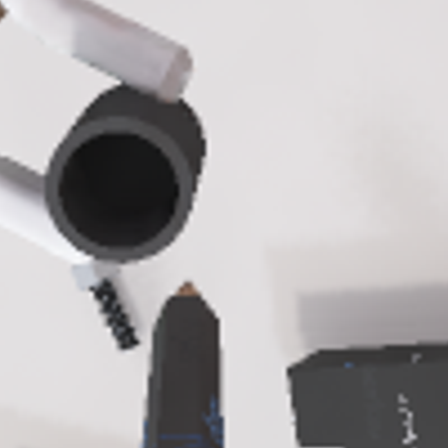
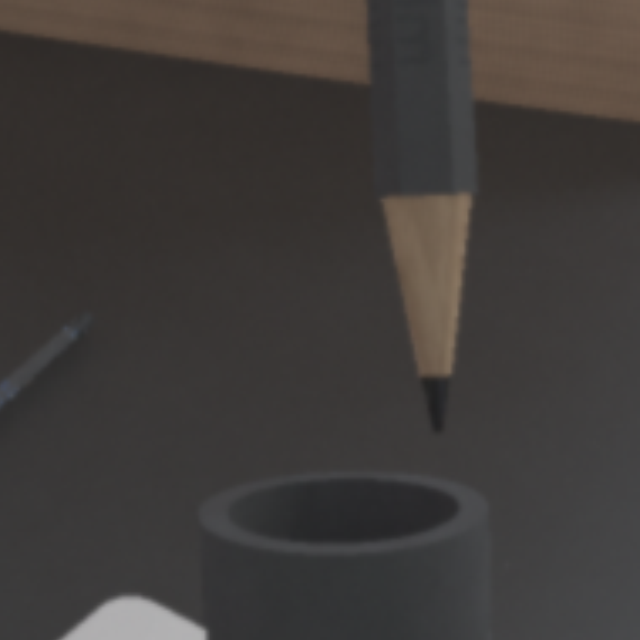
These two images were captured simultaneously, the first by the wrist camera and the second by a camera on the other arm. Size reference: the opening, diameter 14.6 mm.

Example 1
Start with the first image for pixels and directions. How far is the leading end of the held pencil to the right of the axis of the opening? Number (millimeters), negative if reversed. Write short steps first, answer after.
Leading end at (188, 283), opening at (118, 190)
Gap along the axis ≈ 2.0 mm
Pushed straight in, it lands at (189, 278)
Its miss has a component of 69.7 px to the right
Scale that way ≈ 8.23 px/mm
Offset = 69.7 / 8.23 = 8.5 mm
Answer: 8.5
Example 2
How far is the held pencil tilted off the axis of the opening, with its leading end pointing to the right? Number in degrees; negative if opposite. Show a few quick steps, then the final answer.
Leading end at (188, 283)
50 mm back along its center line: (183, 422)
If it were straight, that would be at (155, 423)
The difference has a component of 27.5 px to the right
At about 10.82 px/mm, that's 27.5 / 10.82 = 2.5 mm
Its rear end leans asin(2.5 / 50) = 3° that way, so its leading end points to the left
Answer: -3
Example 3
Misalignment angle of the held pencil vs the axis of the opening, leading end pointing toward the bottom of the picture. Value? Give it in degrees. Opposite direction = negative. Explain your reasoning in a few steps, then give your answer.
Leading end at (188, 283)
50 mm back along its center line: (183, 422)
If it were straight, that would be at (155, 423)
The difference has a component of 1.6 px toward the top of the picture
At about 10.06 px/mm, that's 1.6 / 10.06 = 0.2 mm
Its rear end leans asin(0.2 / 50) = 0° that way
Answer: 0
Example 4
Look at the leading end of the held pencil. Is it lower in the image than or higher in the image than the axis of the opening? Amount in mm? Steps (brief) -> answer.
Leading end at (188, 283), opening at (118, 190)
Gap along the axis ≈ 2.0 mm
Pushed straight in, it lands at (189, 278)
Its miss has a component of 87.2 px toward the bottom of the picture
Scale that way ≈ 7.98 px/mm
Offset = 87.2 / 7.98 = 10.9 mm
Answer: Lower, 10.9 mm
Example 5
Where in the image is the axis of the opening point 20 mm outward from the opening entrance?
(100, 229)
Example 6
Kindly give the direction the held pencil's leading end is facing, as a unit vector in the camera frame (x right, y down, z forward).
[-0.03, -0.06, 1.00]
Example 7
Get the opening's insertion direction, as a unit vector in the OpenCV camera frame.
[0.02, -0.06, 1.00]
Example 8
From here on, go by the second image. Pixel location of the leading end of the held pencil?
(438, 432)
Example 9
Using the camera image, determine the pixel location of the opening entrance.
(343, 508)
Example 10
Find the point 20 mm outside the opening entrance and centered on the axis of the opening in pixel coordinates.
(333, 193)
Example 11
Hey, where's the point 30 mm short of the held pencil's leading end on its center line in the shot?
(417, 16)
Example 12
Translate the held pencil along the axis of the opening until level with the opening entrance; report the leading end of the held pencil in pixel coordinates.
(439, 458)
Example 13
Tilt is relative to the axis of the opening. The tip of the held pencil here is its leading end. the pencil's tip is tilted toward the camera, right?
yes
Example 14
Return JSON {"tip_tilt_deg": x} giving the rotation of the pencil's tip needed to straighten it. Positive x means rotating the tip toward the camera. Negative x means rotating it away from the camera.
{"tip_tilt_deg": -3}
